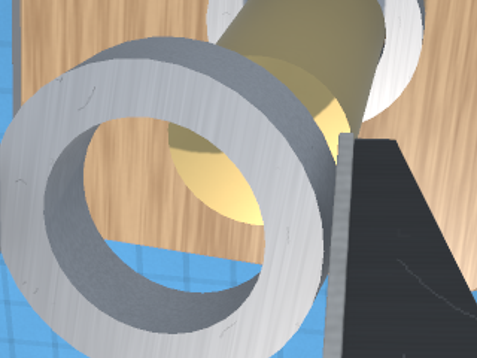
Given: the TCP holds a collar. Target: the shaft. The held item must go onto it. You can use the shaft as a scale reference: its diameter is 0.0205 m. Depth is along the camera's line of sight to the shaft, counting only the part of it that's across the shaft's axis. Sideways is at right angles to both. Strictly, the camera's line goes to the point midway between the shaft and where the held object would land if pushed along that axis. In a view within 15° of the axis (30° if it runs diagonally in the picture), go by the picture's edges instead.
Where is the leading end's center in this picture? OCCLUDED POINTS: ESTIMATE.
x=184, y=194
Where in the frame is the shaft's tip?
x=259, y=143
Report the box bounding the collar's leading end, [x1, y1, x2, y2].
[34, 37, 343, 339]
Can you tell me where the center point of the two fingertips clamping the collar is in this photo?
x=174, y=166
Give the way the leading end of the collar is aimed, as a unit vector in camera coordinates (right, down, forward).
[0.20, -0.26, 0.94]
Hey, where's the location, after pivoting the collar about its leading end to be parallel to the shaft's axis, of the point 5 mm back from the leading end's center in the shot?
x=169, y=220
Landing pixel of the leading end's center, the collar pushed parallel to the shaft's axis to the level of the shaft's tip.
x=218, y=134
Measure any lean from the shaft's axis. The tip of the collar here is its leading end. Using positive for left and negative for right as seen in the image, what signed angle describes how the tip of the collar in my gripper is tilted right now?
-7°
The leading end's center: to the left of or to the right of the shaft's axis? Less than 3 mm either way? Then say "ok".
left
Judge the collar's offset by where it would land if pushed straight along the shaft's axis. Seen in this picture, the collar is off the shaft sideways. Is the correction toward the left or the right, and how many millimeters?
Toward the right, 4 mm
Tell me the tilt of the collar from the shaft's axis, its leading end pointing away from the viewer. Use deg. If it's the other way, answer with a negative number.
1
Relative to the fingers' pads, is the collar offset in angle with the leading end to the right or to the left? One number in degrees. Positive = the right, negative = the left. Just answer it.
10
